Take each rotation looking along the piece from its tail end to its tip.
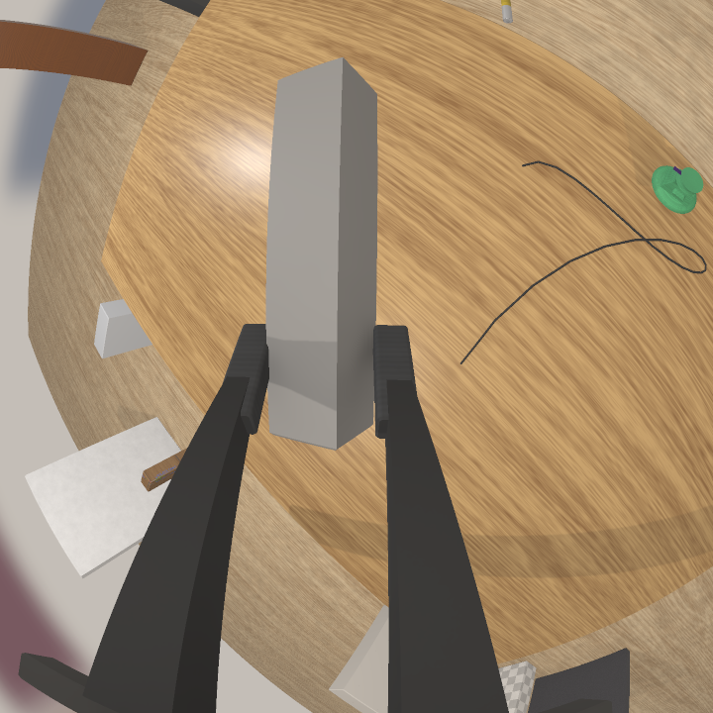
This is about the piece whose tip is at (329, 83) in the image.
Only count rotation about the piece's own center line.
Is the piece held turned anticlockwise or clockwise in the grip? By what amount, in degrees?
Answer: Anticlockwise, 27°

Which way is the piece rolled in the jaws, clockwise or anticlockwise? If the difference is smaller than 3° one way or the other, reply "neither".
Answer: Anticlockwise
